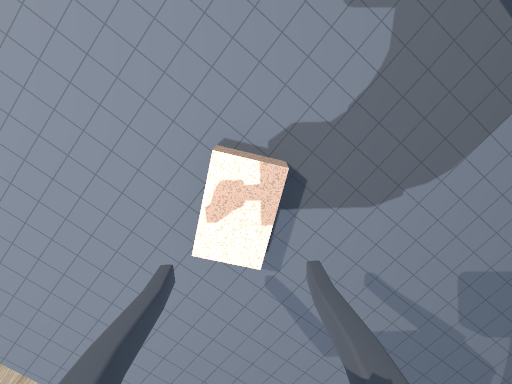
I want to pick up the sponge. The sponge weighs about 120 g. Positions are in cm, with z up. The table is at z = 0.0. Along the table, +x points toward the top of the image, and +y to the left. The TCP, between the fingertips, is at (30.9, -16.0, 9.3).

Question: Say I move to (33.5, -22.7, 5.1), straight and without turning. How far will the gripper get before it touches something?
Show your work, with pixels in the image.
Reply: Path of the gripper's tip: (240, 272) to (335, 207)
Height above the table: 9.3 cm to 5.1 cm
Nothing is in the way.
Answer: All the way
